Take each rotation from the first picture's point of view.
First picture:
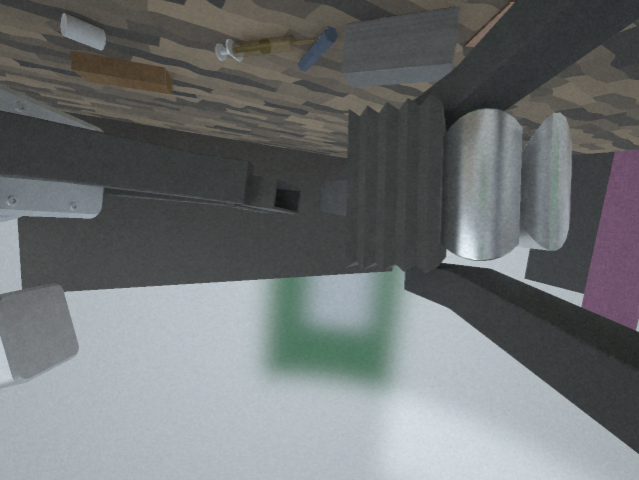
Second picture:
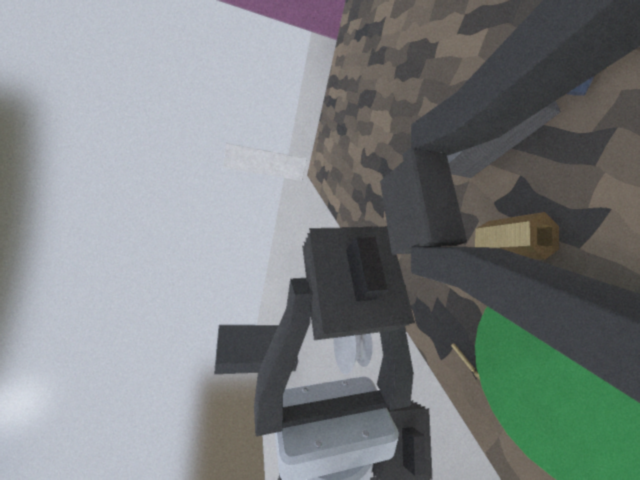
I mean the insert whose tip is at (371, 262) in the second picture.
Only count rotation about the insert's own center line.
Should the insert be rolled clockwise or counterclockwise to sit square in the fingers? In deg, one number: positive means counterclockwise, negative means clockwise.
0.0
